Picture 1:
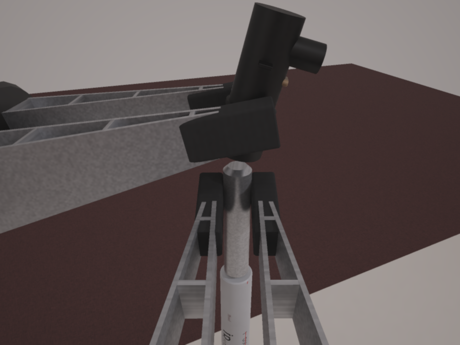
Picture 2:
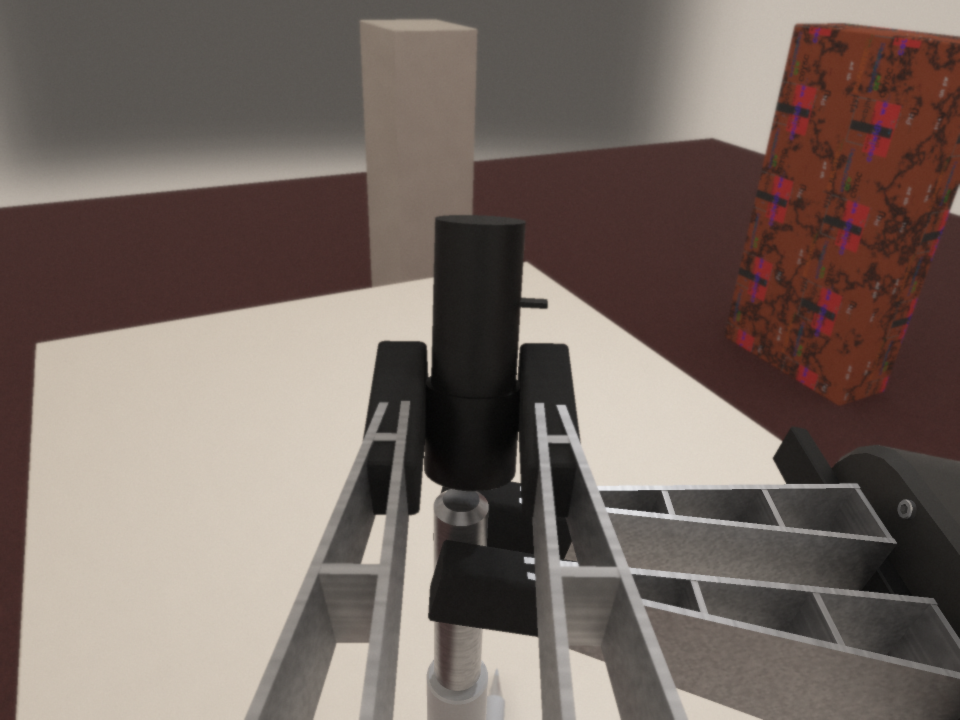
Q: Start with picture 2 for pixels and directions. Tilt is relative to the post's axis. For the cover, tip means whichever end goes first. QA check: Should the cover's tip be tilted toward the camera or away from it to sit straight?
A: The tip should be tilted 15° away from the camera.

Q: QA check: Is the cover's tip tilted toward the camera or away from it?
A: The tip is tilted 15° toward the camera.

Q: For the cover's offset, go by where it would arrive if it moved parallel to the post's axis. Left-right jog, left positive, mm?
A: 2 mm
